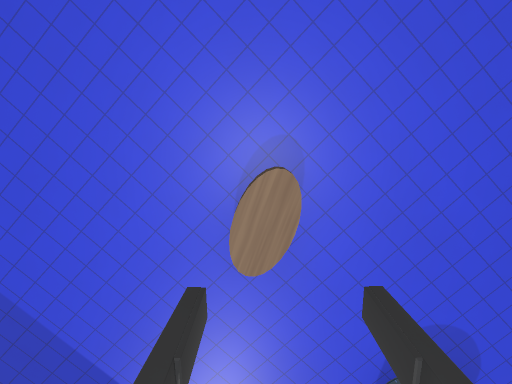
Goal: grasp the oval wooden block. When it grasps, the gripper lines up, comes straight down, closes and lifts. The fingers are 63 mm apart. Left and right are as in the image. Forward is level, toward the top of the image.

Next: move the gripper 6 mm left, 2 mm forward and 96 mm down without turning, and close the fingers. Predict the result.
It's held firmly, and lifts cleanly.
